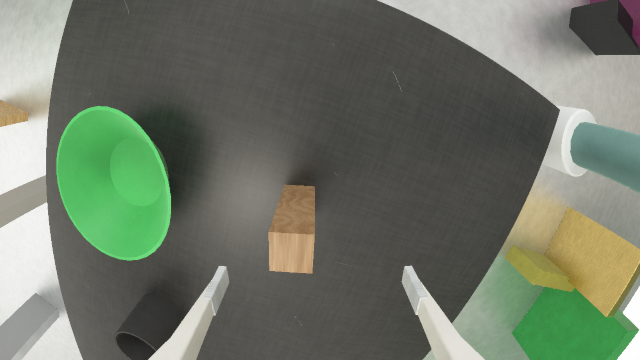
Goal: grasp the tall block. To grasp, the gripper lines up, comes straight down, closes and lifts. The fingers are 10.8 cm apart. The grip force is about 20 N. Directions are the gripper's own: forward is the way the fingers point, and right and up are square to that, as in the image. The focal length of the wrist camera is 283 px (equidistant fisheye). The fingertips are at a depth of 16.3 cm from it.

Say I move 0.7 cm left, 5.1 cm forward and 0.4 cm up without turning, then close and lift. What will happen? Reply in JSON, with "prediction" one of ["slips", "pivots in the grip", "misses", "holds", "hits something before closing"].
{"prediction": "holds"}
